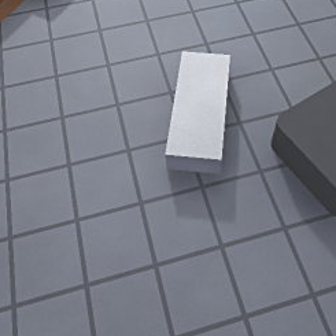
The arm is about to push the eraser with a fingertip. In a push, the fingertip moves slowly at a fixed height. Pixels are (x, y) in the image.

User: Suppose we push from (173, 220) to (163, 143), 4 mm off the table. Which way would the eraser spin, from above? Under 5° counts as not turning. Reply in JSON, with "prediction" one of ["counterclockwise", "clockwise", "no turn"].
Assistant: {"prediction": "clockwise"}
